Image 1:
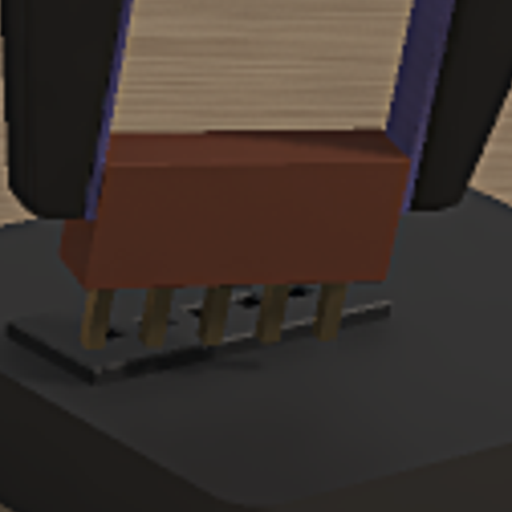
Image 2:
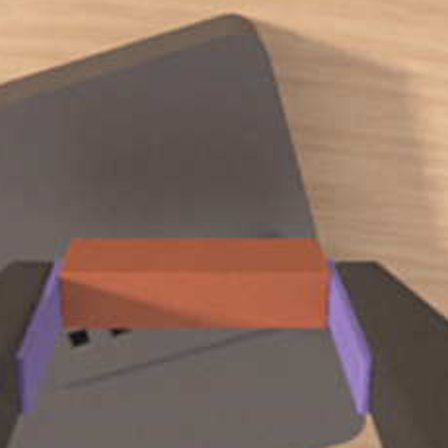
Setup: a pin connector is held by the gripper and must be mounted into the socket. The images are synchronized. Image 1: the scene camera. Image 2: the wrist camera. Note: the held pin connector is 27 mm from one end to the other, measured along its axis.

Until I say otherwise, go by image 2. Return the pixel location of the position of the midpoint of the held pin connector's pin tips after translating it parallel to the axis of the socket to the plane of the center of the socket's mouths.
(194, 237)
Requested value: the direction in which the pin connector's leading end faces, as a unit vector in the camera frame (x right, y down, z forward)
[0.00, -0.33, 0.94]
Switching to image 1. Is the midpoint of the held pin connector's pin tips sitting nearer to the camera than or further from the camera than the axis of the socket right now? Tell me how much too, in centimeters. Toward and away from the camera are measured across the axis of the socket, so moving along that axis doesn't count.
Nearer, 1.77 cm
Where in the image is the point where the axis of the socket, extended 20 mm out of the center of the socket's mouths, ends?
(217, 165)
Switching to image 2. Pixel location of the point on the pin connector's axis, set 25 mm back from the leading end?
(194, 296)
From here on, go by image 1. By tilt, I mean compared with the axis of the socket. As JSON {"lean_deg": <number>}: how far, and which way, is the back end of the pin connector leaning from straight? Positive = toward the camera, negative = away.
{"lean_deg": 5}
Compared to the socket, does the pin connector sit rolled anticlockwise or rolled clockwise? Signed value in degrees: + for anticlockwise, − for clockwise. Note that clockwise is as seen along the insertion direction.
-17
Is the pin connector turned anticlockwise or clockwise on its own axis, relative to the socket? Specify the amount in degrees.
Clockwise, 17°
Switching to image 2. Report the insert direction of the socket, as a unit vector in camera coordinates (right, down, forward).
[-0.04, -0.43, 0.90]
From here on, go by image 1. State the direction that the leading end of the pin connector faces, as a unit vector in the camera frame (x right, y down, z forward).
[-0.15, 0.88, 0.45]
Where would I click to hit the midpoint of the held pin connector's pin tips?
(209, 340)
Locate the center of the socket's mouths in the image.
(202, 310)
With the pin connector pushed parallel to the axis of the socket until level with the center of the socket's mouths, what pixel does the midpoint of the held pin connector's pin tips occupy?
(206, 362)
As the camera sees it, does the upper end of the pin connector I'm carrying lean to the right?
Yes
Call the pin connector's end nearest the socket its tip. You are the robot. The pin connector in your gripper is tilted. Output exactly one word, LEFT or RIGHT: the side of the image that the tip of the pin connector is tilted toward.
LEFT
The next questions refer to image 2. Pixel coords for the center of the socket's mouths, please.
(159, 317)
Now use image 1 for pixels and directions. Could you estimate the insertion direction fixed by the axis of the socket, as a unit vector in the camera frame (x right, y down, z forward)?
[-0.08, 0.92, 0.38]
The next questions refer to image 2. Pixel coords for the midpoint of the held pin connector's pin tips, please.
(194, 244)
